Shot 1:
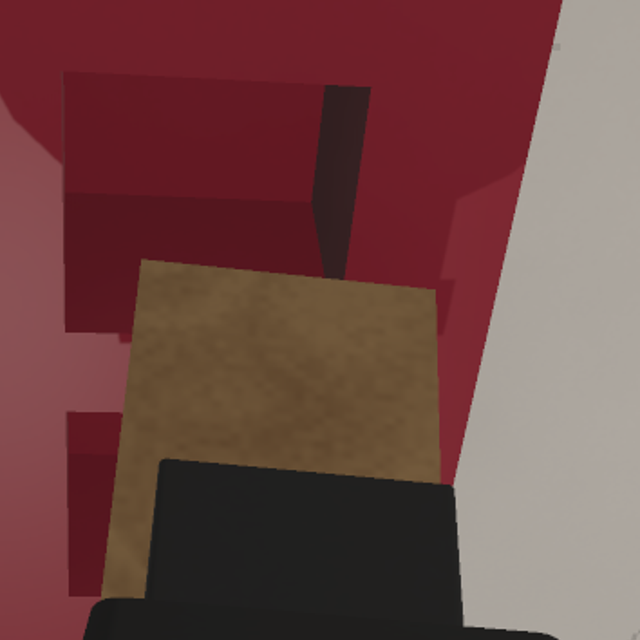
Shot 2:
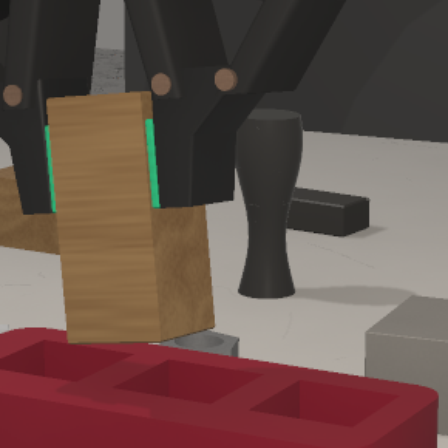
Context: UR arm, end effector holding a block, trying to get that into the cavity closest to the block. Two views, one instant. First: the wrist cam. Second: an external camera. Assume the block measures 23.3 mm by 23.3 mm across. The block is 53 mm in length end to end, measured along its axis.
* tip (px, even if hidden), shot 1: (276, 374)
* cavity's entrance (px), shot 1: (209, 216)
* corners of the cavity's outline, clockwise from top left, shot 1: (60, 70), (371, 87), (335, 339), (64, 332)
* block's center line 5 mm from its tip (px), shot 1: (274, 418)
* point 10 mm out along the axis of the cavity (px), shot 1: (216, 285)
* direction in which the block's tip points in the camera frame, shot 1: [0.02, -0.84, 0.54]
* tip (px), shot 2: (142, 336)
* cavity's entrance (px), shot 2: (188, 380)
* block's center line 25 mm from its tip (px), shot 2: (133, 223)
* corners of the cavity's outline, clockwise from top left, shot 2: (111, 387), (168, 359), (264, 374), (210, 404)
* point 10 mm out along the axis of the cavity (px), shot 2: (188, 337)
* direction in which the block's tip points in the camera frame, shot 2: [0.07, 0.99, 0.10]
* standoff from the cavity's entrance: 1.1 cm
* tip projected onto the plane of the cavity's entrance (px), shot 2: (143, 382)
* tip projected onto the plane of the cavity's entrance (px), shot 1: (266, 301)
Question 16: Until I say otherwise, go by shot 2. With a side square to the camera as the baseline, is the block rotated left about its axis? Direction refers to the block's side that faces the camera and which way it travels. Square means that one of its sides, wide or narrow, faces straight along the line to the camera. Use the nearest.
yes
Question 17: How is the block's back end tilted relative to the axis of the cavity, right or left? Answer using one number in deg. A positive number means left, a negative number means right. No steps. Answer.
+4
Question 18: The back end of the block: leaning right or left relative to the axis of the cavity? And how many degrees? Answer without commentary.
4° left
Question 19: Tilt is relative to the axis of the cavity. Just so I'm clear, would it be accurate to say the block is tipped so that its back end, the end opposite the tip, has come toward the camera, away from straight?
No
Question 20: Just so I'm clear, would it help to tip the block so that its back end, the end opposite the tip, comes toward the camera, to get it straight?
Yes
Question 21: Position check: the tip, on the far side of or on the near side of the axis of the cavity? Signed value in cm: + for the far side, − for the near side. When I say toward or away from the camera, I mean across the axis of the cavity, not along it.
-0.1
